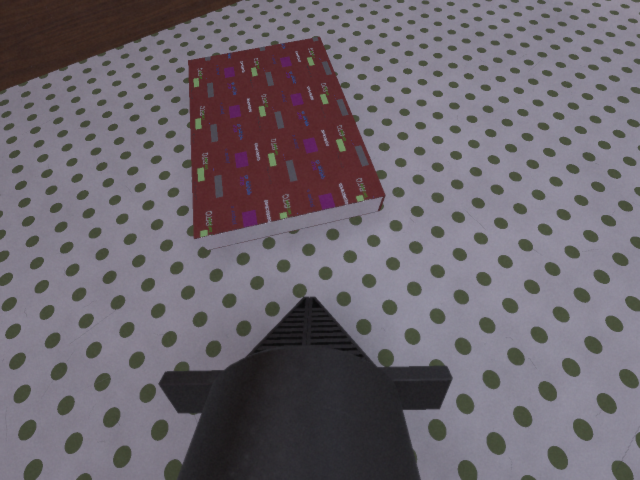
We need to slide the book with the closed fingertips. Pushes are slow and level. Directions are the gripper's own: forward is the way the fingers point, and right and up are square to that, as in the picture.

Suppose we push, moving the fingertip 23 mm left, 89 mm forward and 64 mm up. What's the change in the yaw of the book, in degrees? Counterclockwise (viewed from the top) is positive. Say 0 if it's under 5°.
0

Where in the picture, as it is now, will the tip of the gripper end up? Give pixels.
(280, 163)

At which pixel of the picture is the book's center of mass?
(272, 126)
